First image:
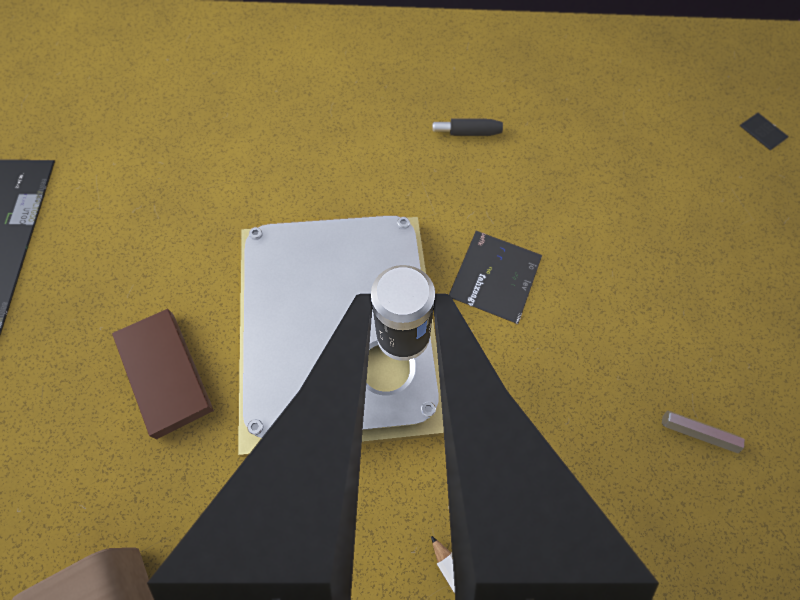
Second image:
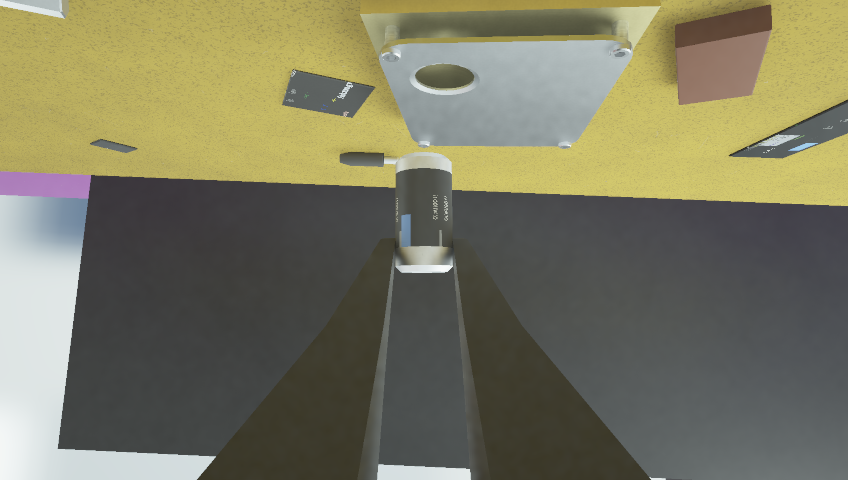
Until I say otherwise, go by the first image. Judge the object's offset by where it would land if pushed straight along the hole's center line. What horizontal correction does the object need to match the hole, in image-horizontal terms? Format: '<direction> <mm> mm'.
left 6 mm
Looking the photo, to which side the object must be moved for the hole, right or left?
Left
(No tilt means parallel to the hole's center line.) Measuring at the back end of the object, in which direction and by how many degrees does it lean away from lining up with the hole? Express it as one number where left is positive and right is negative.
+3°
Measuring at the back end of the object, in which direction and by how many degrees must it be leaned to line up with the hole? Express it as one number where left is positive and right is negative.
-3°
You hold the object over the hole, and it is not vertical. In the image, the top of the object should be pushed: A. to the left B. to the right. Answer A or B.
B
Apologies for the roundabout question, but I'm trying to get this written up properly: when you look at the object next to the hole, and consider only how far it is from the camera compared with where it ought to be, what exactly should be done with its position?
Move it closer to the camera
